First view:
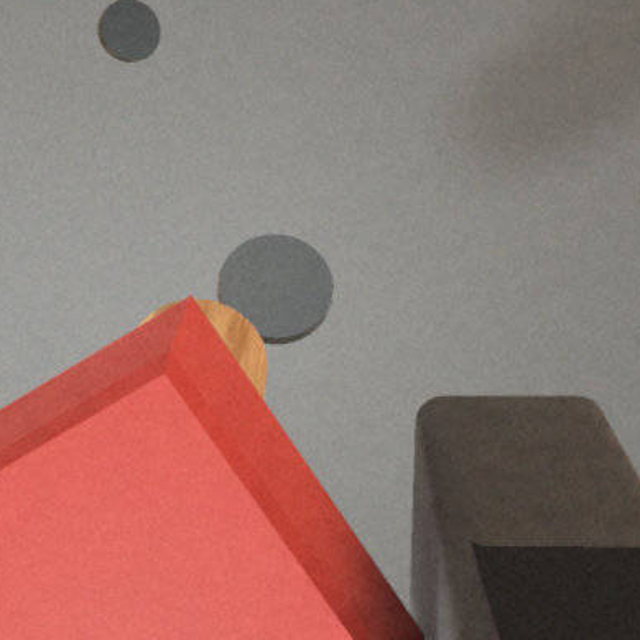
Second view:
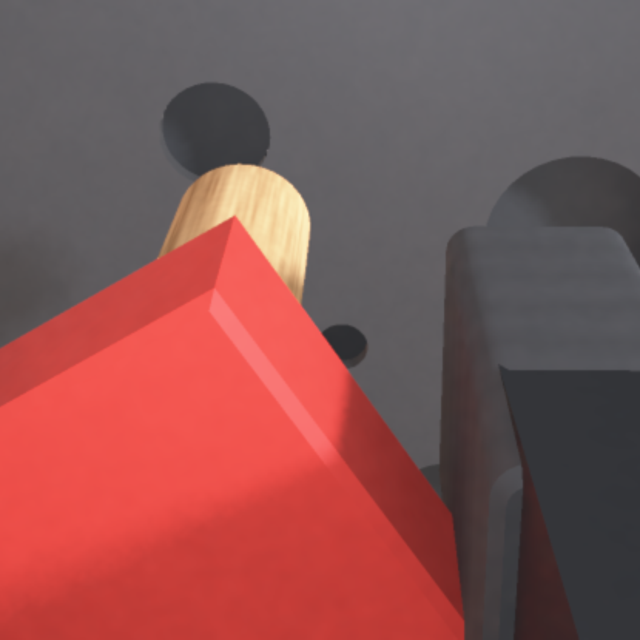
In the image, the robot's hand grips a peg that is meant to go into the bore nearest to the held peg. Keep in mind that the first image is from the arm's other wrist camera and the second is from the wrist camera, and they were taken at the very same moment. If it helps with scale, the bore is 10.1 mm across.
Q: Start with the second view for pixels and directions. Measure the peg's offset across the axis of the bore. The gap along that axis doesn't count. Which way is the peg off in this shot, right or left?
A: It's off to the right.

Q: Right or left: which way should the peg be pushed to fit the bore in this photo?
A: It should be pushed to the left.

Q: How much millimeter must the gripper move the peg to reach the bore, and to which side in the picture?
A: 4.5 mm to the left
